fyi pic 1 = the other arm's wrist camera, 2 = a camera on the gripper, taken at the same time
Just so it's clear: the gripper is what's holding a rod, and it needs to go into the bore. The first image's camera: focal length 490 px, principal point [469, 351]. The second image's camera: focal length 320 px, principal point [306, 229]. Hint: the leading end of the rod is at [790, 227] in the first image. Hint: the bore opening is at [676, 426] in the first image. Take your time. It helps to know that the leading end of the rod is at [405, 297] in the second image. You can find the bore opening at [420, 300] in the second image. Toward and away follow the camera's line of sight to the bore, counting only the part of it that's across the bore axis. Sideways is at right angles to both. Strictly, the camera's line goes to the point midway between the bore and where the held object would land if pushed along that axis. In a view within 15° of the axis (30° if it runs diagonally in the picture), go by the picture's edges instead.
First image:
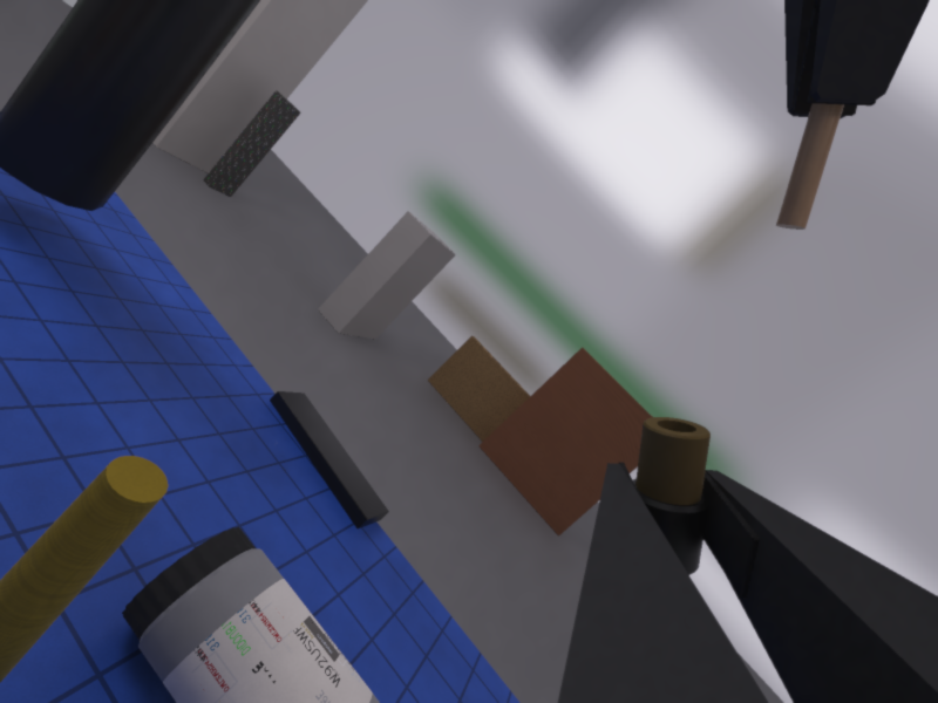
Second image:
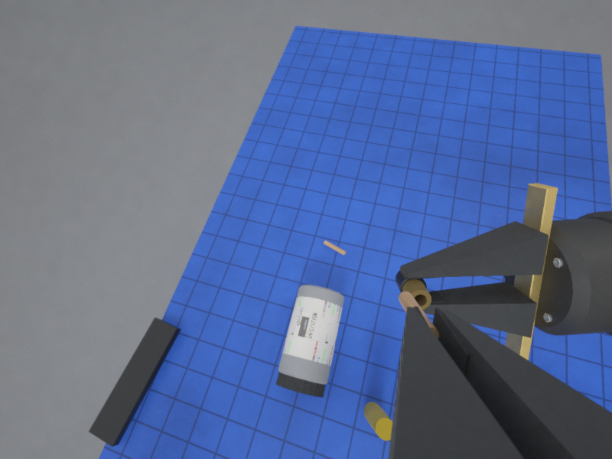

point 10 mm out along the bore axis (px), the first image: [683, 377]
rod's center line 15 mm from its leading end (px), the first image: [812, 155]
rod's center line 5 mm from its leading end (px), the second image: [408, 302]
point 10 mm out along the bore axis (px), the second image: [425, 310]
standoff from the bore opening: 41.2 mm
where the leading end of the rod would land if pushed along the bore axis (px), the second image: [387, 259]
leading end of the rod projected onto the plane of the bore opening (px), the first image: [759, 409]
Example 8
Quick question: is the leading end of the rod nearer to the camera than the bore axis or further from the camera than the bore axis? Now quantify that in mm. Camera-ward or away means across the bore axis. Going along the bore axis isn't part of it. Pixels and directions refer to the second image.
30.4 mm nearer
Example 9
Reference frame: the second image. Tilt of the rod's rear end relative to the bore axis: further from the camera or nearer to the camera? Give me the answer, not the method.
nearer
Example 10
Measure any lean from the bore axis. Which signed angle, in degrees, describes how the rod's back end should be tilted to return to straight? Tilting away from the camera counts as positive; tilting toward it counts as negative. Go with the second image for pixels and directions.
+6°
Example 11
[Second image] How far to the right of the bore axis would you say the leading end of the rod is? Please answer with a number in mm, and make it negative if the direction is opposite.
-5.5
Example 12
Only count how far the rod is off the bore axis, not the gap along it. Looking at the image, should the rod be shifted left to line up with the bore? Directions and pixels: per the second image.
No
